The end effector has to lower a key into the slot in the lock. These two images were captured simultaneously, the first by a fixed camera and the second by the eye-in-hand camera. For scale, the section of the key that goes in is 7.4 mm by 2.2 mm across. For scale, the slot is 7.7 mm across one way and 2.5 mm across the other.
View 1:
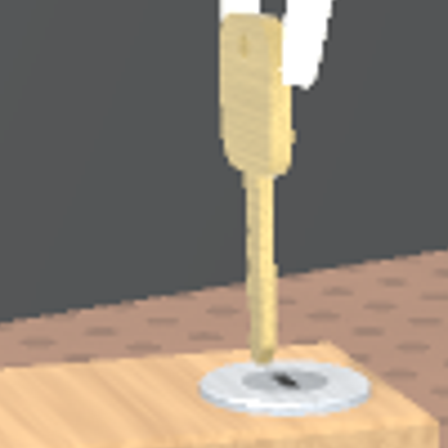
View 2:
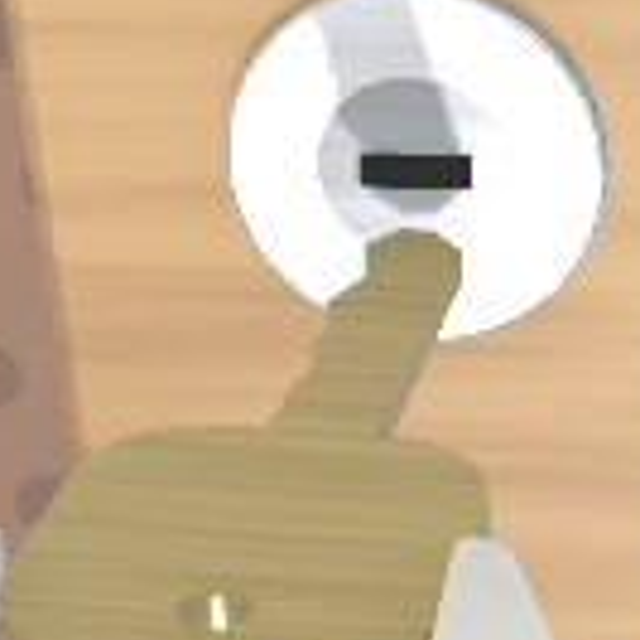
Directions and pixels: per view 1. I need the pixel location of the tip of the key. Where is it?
(262, 363)

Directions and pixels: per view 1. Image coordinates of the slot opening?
(285, 381)

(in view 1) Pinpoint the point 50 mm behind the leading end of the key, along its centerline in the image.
(253, 33)

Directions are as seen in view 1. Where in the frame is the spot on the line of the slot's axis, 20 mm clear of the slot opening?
(285, 254)

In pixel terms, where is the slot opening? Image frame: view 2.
(415, 171)

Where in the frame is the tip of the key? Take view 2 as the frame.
(418, 244)

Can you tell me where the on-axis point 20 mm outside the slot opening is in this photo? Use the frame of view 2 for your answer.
(374, 302)

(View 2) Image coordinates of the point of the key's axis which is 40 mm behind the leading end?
(260, 551)

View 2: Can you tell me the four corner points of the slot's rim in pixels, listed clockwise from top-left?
(357, 152), (470, 155), (472, 189), (360, 187)

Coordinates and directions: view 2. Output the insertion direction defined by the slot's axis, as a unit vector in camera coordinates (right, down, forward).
[0.00, -0.55, 0.83]

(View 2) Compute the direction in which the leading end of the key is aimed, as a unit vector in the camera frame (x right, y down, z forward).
[0.09, -0.54, 0.83]

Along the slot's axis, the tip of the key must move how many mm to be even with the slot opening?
3 mm

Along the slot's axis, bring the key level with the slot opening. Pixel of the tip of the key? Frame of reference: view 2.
(424, 223)

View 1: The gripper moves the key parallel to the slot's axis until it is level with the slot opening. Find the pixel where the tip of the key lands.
(262, 383)

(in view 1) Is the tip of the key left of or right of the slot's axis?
Left

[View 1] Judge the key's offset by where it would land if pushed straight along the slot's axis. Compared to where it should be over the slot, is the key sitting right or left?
left

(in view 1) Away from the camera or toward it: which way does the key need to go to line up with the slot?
away

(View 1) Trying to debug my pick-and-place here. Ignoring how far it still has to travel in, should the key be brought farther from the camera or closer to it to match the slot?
Farther

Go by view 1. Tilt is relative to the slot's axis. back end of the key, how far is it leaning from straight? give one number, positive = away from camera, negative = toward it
+5°

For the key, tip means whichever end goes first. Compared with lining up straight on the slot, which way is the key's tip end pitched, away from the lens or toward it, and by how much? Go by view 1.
Toward the lens, 5°

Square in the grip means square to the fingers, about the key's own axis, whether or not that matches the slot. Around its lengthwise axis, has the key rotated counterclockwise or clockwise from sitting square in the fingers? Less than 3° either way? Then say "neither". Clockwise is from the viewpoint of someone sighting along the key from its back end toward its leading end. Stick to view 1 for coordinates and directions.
neither

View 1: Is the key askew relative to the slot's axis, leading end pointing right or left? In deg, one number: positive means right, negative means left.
+1

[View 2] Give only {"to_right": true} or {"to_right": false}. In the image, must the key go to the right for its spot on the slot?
{"to_right": false}

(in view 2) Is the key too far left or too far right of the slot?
right

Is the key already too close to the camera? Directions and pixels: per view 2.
No
